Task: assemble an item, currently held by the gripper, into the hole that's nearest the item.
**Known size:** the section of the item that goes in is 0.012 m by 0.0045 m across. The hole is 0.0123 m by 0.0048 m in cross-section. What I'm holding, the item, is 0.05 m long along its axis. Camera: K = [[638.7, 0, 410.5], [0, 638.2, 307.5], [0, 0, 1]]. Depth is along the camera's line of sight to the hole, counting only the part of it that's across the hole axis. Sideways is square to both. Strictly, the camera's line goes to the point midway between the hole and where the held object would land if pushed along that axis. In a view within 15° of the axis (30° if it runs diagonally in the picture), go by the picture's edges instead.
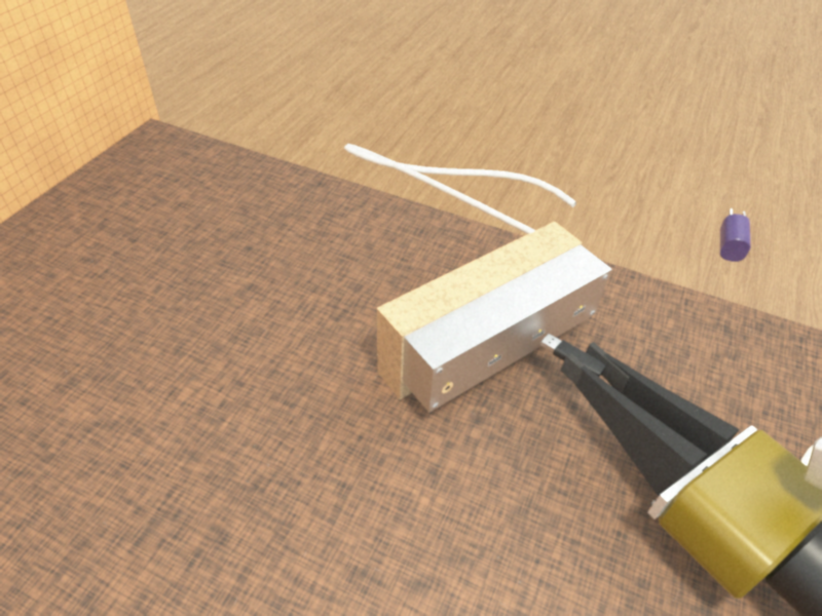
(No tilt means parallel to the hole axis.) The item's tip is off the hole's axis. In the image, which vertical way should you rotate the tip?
Up

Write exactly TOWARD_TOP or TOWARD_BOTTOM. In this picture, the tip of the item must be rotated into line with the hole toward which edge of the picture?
TOWARD_TOP

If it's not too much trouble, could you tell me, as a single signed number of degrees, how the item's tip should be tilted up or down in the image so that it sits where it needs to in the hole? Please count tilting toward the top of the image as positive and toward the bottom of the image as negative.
+12.7°

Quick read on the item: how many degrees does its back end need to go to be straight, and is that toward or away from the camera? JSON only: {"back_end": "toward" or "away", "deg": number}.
{"back_end": "toward", "deg": 9.0}

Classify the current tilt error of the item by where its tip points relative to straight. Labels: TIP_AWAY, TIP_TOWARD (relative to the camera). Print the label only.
TIP_TOWARD
